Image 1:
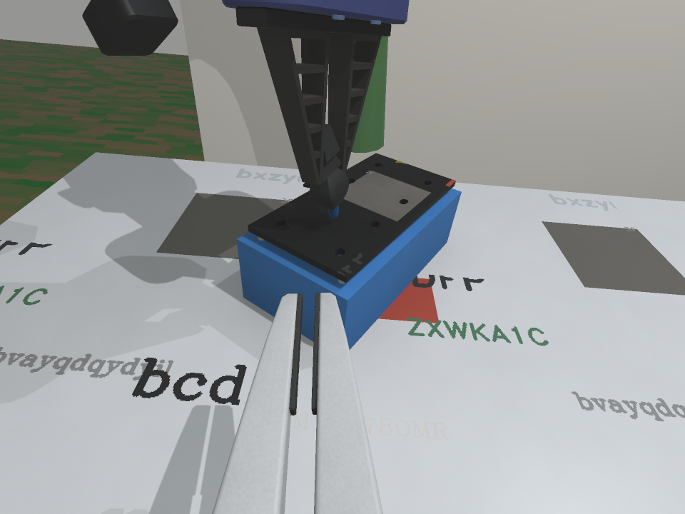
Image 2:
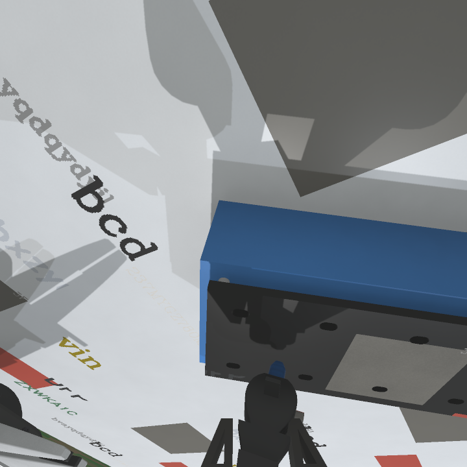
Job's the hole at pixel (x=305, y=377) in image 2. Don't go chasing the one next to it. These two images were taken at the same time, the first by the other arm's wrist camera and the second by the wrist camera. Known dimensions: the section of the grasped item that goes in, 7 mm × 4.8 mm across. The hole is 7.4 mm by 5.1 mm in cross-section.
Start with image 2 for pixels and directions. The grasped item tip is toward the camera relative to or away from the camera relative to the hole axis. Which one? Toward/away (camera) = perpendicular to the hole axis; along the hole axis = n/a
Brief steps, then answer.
Image 2: tip at (279, 363), hole at (305, 377)
Image 1: tip at (334, 216), hole at (375, 224)
Let g be the gap along the axis, d the offset away from image 2's camera, and s the offset to the right in image 2
s ≈ -12.1 mm
In image 2 it looks -5.4 mm out along the axis: 0.89 g + 0.46 d + 0.02 s = -5.4
In image 1 it looks -24.1 mm across the axis (right is positive): 0.96 d + 0.26 s = -24.1
Solving: g = 5.5 mm, d = -21.8 mm
So: Toward
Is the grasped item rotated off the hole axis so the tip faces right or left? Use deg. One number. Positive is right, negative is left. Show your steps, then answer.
Tip at (279, 363)
30 mm back along its center line: (264, 431)
If it were straight, that would be at (278, 439)
The difference has a component of 13.5 px left
At about 2.74 px/mm, that's 13.5 / 2.74 = 4.9 mm
Its back end leans asin(4.9 / 30) = 9° that way, so its tip points right
So: 9
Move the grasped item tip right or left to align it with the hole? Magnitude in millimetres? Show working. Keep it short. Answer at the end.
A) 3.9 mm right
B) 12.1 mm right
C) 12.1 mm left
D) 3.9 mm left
Tip at (279, 363), hole at (305, 377)
Gap along the axis ≈ 5.4 mm
Pushed straight in, it lands at (279, 352)
Its miss has a component of 25.6 px left
Scale that way ≈ 2.12 px/mm
Offset = 25.6 / 2.12 = 12.1 mm
So: B
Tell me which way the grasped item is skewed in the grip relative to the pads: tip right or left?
Right
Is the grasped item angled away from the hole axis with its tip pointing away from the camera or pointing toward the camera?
Away
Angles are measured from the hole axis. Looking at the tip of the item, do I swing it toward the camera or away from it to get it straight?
Toward
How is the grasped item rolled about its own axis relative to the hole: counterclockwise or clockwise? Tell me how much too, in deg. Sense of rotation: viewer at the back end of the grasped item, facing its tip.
6° counterclockwise
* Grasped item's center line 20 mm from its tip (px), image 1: (329, 188)
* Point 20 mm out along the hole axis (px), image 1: (379, 195)
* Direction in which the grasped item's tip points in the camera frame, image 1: [0.13, 0.72, 0.68]
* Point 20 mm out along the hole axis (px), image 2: (308, 421)
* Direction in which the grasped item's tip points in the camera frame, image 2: [0.30, -0.48, 0.82]
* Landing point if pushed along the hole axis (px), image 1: (334, 224)
